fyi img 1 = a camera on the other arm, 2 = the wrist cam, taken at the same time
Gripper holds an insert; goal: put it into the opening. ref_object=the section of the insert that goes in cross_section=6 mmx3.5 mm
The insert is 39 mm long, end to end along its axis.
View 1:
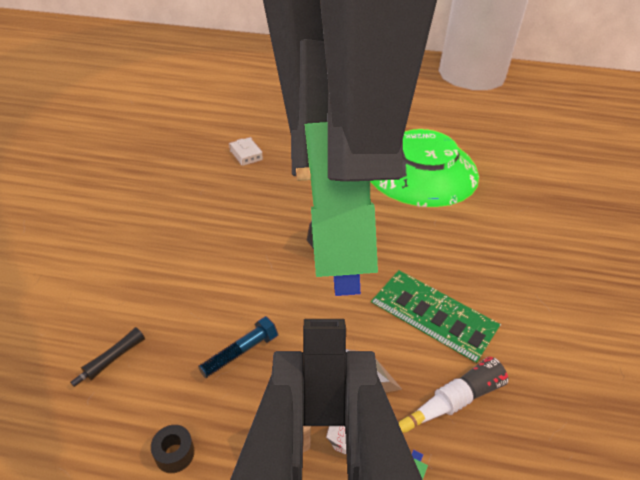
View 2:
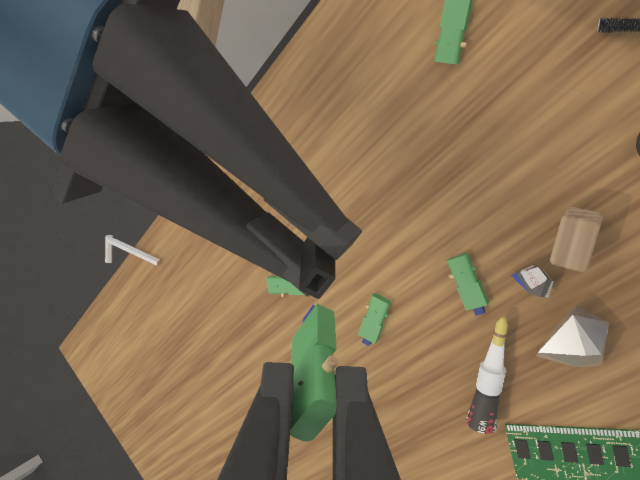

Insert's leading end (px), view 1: [347, 293]
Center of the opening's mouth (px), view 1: [324, 323]
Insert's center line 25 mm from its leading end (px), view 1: [340, 186]
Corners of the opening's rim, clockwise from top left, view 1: [311, 320], [337, 320], [338, 326], [310, 326]
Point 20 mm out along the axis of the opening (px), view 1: [324, 238]
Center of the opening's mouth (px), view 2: [317, 283]
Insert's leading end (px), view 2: [313, 313]
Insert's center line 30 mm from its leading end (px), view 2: [313, 390]
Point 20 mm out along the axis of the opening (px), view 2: [315, 331]
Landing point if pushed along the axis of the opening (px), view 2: [313, 298]
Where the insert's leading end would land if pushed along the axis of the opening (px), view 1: [347, 320]

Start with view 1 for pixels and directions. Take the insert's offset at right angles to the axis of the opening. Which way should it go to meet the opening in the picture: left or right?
Left

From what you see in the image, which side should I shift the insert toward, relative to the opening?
The left

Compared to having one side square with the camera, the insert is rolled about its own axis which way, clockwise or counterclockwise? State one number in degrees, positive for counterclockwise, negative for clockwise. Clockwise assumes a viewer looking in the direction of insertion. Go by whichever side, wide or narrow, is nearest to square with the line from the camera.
3

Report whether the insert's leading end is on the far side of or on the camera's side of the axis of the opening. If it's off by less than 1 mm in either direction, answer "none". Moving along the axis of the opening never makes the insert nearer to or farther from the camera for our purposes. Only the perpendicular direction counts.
Far side

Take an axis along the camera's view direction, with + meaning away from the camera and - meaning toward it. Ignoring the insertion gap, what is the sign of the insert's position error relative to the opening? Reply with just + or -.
+

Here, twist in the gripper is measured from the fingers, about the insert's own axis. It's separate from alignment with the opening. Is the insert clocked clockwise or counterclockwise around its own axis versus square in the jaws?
Clockwise

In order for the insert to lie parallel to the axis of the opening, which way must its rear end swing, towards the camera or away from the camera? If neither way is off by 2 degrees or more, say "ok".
ok

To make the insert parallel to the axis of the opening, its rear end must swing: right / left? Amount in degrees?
Right, 4 degrees

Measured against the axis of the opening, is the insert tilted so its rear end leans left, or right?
Left

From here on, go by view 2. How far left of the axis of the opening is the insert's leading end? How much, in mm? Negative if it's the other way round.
1

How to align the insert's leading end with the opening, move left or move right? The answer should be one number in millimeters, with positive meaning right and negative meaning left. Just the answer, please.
1
